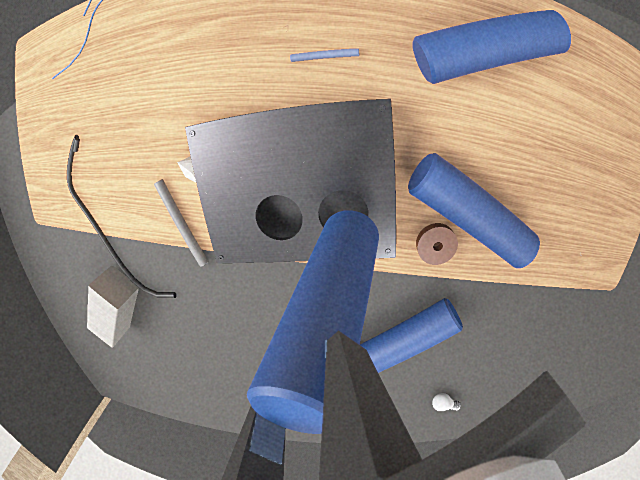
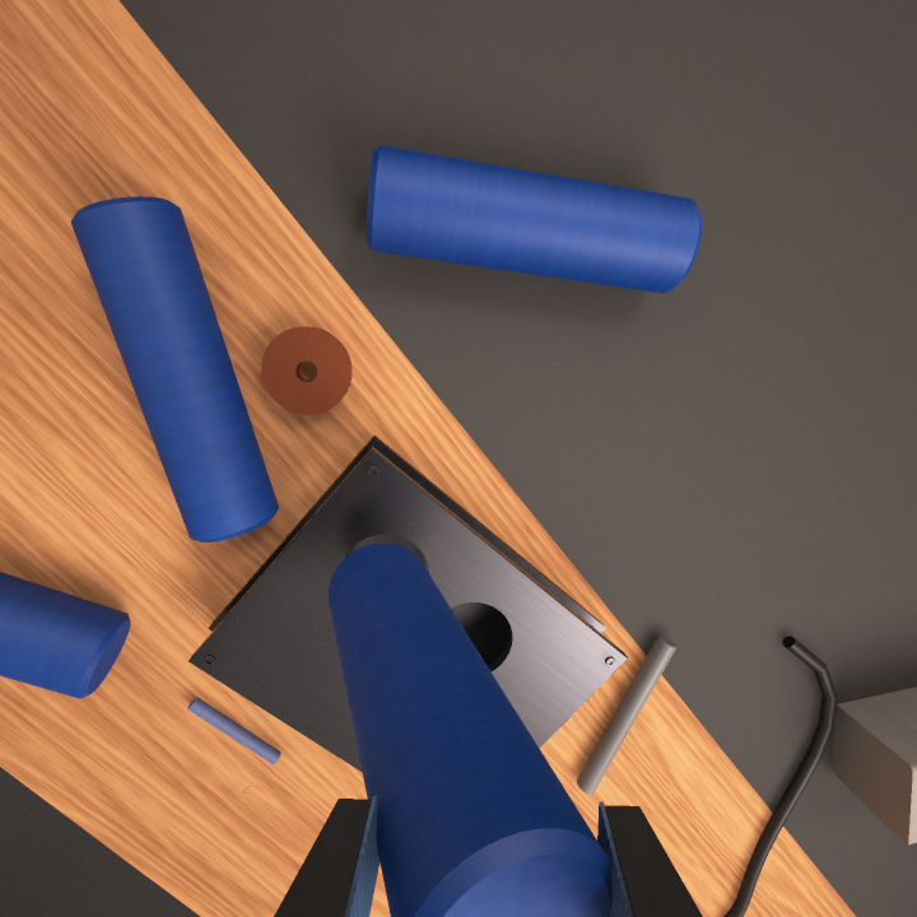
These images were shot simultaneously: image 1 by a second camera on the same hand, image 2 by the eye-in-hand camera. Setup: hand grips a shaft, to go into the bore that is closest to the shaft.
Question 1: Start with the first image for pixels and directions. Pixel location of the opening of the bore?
[343, 214]

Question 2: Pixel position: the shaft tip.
[351, 233]

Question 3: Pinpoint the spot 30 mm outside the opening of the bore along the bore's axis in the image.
[340, 234]

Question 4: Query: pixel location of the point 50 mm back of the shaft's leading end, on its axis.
[332, 293]

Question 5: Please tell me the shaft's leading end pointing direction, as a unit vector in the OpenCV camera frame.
[0.25, -0.55, 0.80]

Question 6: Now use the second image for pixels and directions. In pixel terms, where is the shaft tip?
[378, 587]

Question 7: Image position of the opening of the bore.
[384, 576]

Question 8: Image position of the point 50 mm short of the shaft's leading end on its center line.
[415, 680]

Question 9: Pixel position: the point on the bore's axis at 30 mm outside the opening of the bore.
[384, 618]

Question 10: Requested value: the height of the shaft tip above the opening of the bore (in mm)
21.6 mm

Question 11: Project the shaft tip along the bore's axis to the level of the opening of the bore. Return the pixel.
[379, 560]

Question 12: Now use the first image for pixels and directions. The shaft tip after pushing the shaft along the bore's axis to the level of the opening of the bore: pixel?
[352, 219]

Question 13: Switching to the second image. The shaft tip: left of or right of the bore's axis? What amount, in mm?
Left, 2.1 mm

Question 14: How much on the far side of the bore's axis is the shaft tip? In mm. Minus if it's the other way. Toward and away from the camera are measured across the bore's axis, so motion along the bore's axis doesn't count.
-6.2

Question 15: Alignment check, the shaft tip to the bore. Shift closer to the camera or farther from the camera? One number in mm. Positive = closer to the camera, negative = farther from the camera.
-6.2

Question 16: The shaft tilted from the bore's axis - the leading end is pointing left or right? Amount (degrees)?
Left, 11°

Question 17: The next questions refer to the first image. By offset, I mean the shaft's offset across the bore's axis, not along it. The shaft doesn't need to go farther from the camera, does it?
No, it doesn't.
